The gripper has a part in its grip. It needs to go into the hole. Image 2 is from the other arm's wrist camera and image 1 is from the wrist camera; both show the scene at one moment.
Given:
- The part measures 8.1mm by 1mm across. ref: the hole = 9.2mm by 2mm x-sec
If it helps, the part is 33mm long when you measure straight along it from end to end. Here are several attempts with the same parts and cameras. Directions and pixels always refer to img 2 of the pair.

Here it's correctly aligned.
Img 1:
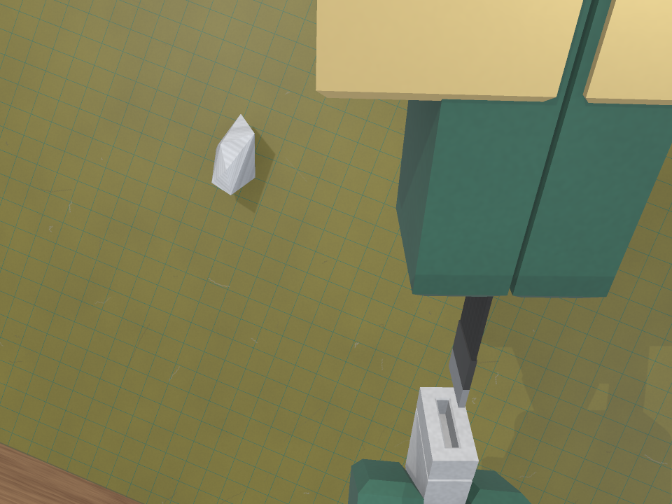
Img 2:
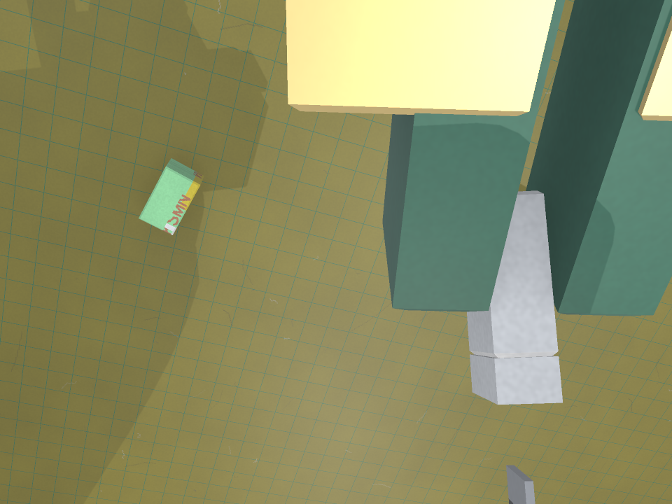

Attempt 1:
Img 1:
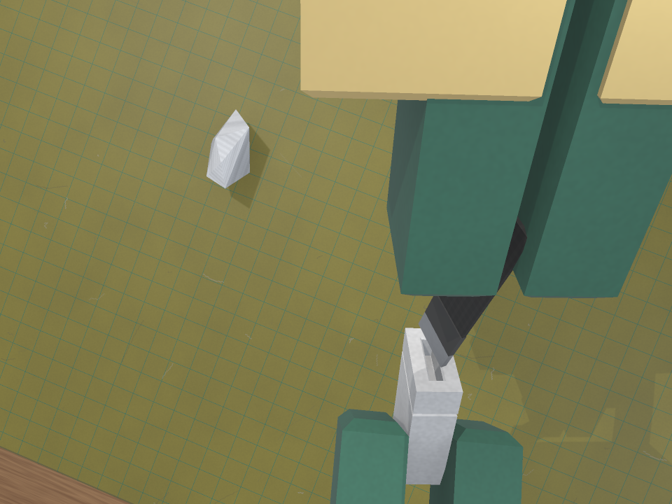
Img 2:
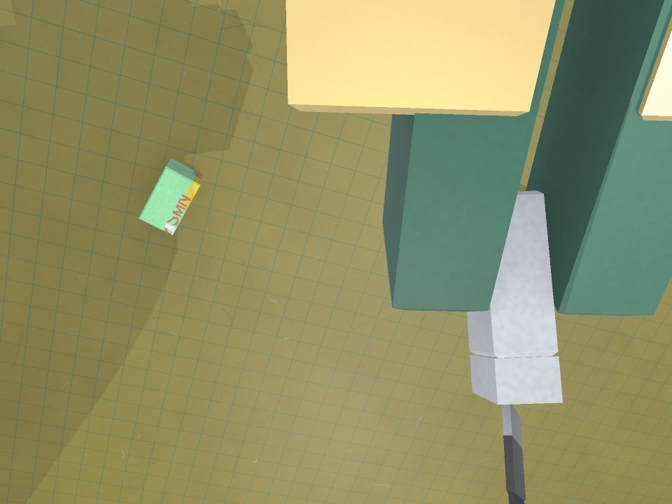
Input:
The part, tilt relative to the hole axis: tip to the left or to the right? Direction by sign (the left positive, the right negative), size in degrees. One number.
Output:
-0.8

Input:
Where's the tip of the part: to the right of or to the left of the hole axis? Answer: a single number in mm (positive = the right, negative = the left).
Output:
-0.3

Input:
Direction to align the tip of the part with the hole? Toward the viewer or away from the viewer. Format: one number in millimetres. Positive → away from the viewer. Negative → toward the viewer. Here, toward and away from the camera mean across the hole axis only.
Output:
-1.4

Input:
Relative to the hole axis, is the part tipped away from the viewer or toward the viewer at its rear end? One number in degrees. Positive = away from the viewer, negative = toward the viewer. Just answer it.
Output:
-20.9

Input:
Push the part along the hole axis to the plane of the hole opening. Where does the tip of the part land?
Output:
(510, 395)

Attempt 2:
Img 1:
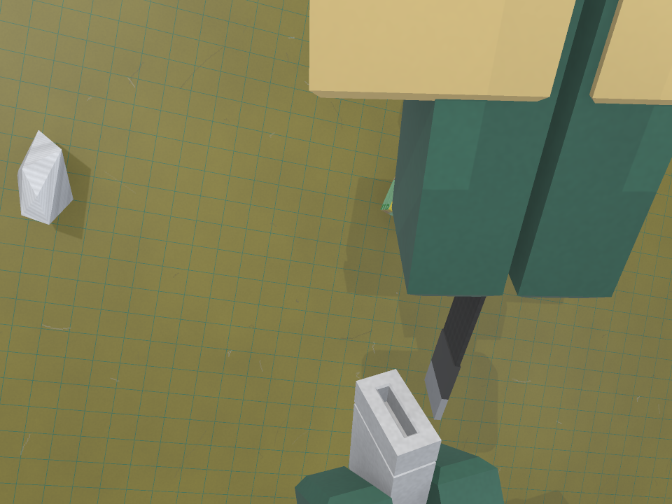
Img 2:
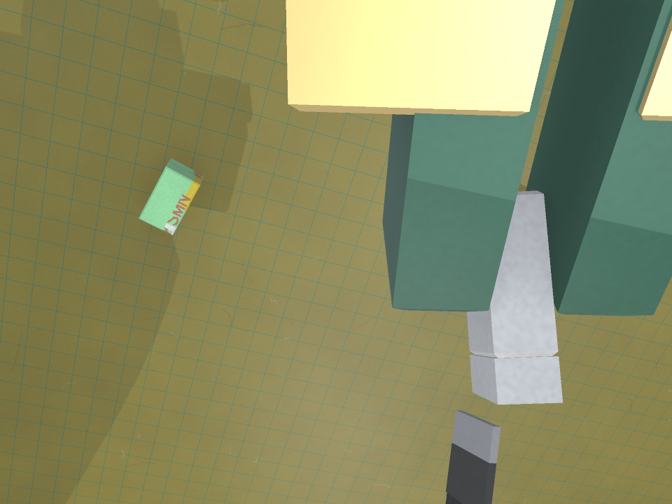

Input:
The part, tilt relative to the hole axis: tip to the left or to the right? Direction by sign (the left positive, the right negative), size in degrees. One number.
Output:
-10.8

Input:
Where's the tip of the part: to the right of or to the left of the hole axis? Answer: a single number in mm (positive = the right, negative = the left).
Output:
-4.3

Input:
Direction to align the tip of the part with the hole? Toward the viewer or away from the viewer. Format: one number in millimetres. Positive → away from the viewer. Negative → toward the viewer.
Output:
2.7

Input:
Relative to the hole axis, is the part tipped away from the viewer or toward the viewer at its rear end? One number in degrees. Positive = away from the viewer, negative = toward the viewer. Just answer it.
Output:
0.7

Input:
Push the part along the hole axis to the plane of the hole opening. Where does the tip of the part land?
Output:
(475, 399)
